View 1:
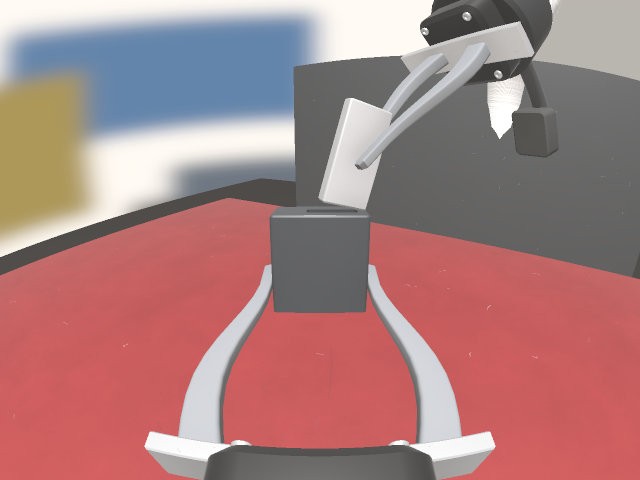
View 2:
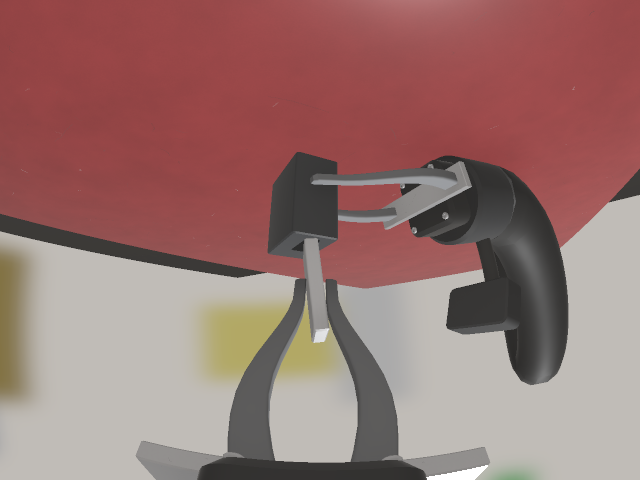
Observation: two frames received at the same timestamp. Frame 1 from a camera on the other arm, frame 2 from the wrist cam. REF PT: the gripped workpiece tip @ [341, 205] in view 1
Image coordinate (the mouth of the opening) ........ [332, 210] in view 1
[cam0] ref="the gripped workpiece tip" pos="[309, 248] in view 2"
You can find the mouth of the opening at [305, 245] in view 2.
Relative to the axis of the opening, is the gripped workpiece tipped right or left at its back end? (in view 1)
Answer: right
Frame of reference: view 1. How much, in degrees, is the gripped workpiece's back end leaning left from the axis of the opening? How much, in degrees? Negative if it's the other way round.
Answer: -15
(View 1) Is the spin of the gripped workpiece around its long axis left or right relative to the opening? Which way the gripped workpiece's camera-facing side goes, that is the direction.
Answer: right
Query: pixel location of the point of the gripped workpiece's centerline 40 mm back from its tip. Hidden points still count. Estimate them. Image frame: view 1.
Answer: [365, 120]
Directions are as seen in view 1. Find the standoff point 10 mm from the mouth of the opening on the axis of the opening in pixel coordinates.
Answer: [332, 189]
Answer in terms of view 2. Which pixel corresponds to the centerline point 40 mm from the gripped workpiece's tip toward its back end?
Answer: [318, 322]
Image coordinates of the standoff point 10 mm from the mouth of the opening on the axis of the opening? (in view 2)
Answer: [304, 263]
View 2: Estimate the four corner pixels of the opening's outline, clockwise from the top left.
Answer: [290, 249], [307, 238], [321, 240], [303, 251]
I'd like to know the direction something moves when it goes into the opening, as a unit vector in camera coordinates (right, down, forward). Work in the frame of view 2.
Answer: [0.02, -0.95, 0.32]
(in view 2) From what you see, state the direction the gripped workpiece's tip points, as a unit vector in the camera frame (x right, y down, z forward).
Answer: [-0.11, -0.85, 0.52]
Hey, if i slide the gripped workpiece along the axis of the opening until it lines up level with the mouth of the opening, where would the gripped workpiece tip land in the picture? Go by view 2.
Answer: [310, 243]
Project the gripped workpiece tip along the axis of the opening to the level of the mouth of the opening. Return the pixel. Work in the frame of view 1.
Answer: [341, 211]
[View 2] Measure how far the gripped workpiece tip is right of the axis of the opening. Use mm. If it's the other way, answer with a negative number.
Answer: 2.6
